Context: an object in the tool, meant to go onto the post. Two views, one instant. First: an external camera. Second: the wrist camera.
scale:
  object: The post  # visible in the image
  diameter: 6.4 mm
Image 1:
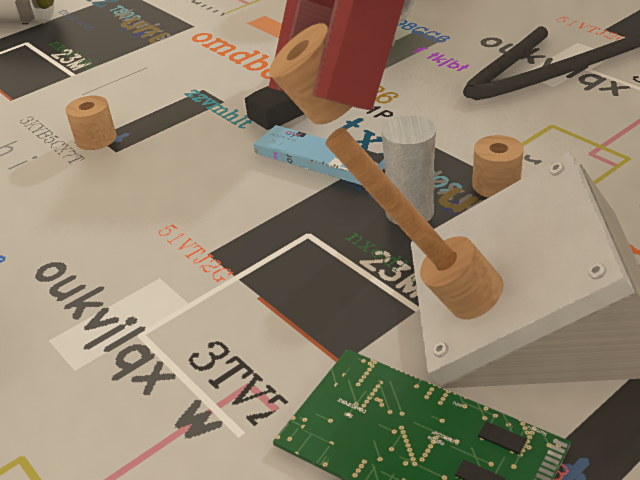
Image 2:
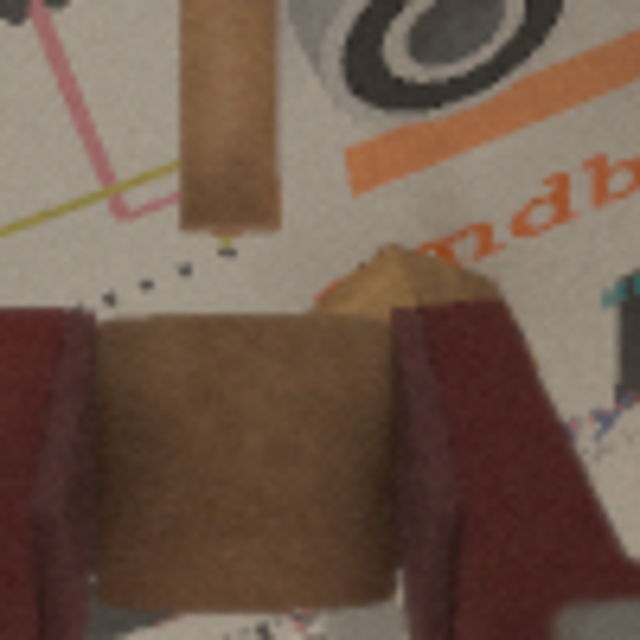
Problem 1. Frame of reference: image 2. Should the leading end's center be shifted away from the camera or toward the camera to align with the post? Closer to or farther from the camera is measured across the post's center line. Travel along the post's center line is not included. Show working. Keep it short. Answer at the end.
Image 2: leading end at (243,322), post at (230,229)
Image 1: leading end at (339,98), post at (335,137)
Let g be the gap along the axis, d the offset away from image 2's camera, and s the offset to the right in image 2
s ≈ 0.8 mm
In image 2 it looks 5.5 mm out along the axis: 0.99 g + 0.12 d = 5.5
In image 1 it looks 7.0 mm across the axis (right is positive): -0.96 d + 0.27 s = 7.0
Solving: g = 6.4 mm, d = -7.1 mm
Answer: away

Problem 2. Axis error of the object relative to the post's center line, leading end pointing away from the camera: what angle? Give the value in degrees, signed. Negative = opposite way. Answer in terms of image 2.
0
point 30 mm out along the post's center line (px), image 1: (257,49)
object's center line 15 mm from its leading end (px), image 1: (301,54)
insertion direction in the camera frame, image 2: [-0.01, -0.96, 0.28]
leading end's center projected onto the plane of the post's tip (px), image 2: (242,216)
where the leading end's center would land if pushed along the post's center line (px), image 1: (355,116)

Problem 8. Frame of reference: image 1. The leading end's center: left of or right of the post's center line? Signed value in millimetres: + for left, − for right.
-7.0
